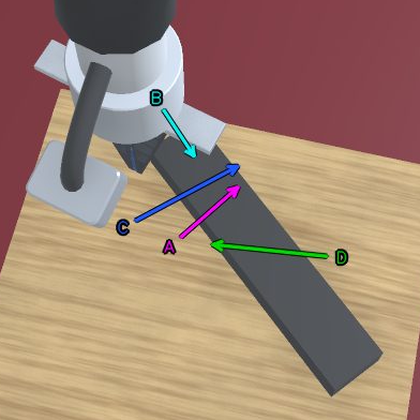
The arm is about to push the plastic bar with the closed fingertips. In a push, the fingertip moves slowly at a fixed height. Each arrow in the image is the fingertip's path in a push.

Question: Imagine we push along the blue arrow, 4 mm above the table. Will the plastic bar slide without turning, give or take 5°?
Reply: No.

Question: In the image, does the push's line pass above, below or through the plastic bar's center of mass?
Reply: Above it

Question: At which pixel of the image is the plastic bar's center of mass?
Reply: (260, 252)

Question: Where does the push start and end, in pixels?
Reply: From (136, 220) to (237, 166)
